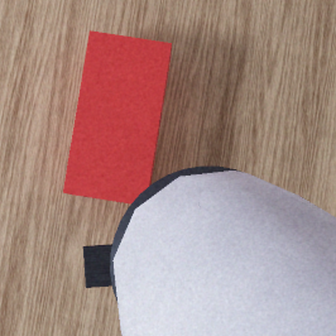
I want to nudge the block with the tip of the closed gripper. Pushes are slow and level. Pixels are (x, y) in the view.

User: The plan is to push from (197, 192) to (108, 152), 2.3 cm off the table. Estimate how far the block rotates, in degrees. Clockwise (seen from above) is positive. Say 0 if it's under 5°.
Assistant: 37
